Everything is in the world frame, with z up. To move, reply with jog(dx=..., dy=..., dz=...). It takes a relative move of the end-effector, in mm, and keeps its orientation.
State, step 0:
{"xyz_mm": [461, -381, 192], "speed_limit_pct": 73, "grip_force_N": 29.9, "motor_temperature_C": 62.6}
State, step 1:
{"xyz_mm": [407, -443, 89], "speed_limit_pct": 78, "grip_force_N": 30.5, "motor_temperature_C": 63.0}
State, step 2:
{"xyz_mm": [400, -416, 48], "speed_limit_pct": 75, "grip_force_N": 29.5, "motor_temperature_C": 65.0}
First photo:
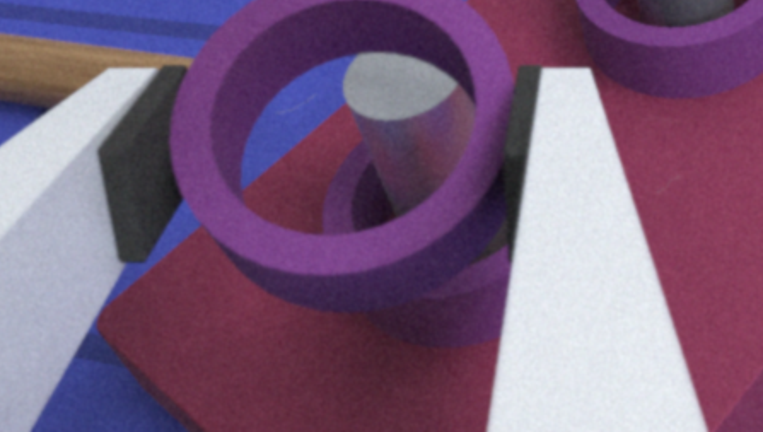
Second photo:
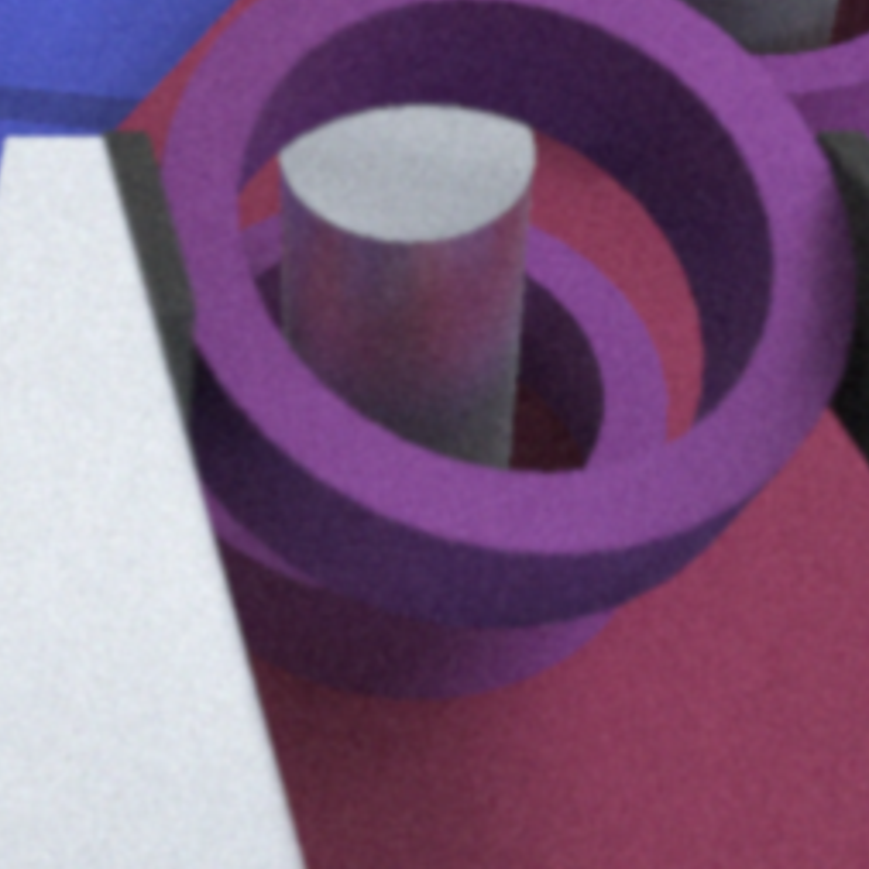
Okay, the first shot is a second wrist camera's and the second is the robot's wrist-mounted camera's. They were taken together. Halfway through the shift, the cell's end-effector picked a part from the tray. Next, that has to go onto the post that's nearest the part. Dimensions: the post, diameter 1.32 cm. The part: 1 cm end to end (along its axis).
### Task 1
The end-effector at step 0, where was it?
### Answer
[461, -381, 192]
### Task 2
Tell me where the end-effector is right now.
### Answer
[400, -416, 48]
